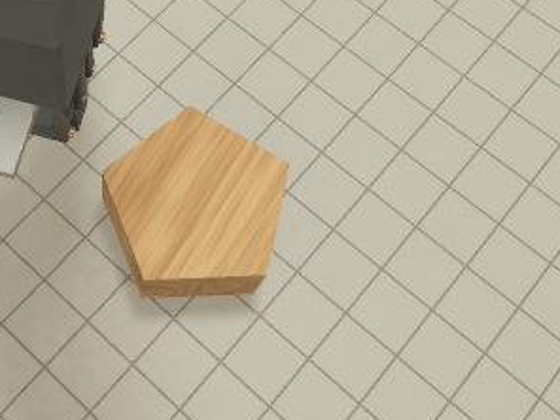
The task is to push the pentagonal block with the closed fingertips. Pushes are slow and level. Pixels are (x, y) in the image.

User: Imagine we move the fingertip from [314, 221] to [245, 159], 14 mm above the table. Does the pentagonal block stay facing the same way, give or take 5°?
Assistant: No
